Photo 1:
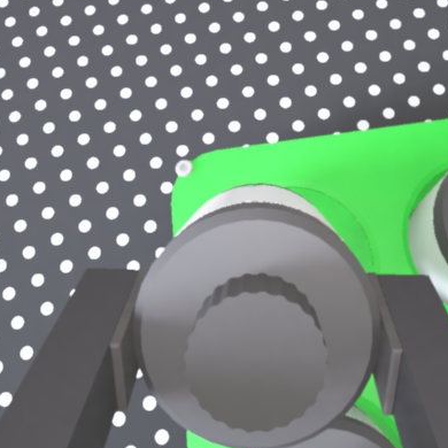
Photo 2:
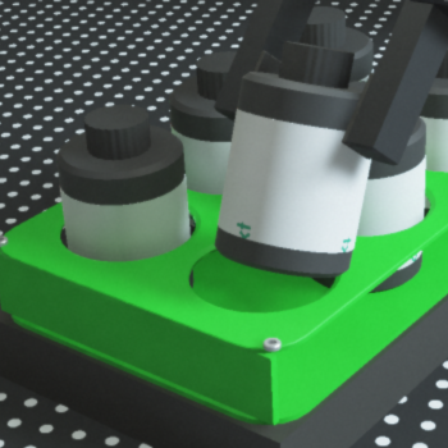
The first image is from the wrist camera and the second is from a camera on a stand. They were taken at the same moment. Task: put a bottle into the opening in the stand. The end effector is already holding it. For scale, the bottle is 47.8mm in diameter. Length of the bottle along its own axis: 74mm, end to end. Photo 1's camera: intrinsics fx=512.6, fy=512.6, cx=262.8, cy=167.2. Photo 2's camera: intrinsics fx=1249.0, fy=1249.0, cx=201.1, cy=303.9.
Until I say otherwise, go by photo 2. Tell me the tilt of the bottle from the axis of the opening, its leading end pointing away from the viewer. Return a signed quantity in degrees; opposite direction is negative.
-18
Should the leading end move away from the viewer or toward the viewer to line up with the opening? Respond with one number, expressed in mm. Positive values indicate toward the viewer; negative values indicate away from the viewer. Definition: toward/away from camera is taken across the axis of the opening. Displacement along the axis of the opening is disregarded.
-7.5
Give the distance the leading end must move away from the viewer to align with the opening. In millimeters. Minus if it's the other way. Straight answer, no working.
7.5
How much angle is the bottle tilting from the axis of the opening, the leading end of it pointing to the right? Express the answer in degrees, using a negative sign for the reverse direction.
-12
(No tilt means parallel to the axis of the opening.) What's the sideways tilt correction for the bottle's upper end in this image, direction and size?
Left, 12°
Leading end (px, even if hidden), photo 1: (258, 259)
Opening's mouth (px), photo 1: (291, 264)
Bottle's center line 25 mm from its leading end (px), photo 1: (257, 281)
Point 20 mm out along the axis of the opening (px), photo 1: (290, 255)
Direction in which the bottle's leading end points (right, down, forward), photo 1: [0.00, -0.05, 1.00]
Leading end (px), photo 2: (280, 261)
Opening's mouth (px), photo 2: (262, 271)
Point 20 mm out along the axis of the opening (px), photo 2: (259, 221)
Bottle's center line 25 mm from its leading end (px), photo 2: (293, 190)
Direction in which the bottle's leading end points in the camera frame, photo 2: [-0.16, 0.96, 0.24]
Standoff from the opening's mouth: 8.2 mm
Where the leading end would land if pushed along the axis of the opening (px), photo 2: (281, 281)
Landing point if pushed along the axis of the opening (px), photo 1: (260, 262)
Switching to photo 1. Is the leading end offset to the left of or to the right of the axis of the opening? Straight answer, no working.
Left
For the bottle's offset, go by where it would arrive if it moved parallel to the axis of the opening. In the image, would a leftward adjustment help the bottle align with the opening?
No
